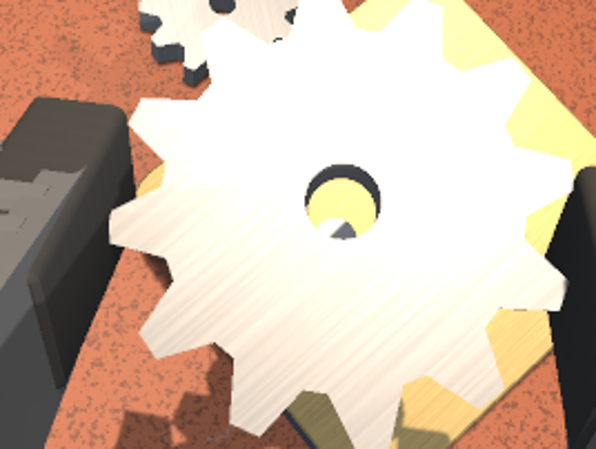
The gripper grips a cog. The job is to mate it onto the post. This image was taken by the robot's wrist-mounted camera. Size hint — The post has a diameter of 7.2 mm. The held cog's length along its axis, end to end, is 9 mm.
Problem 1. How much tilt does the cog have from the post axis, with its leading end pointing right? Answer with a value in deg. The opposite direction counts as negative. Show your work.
Leading end at (341, 212)
10 mm back along its center line: (343, 199)
If it were straight, that would be at (343, 199)
The difference has a component of 0.0 px right
At about 10.47 px/mm, that's 0.0 / 10.47 = 0.0 mm
Its back end leans asin(0.0 / 10) = 0° that way
Final answer: 0
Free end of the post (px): (335, 240)
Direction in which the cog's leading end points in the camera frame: [0.00, 0.24, 0.97]
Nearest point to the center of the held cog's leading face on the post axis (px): (338, 207)
